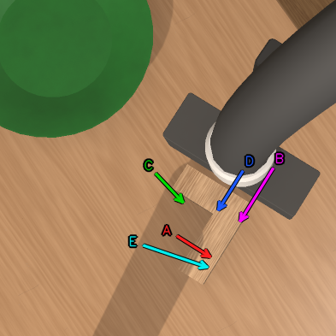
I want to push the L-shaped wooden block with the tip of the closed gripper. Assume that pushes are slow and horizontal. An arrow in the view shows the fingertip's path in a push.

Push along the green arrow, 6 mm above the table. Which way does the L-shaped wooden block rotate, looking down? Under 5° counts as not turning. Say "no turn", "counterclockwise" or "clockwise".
no turn
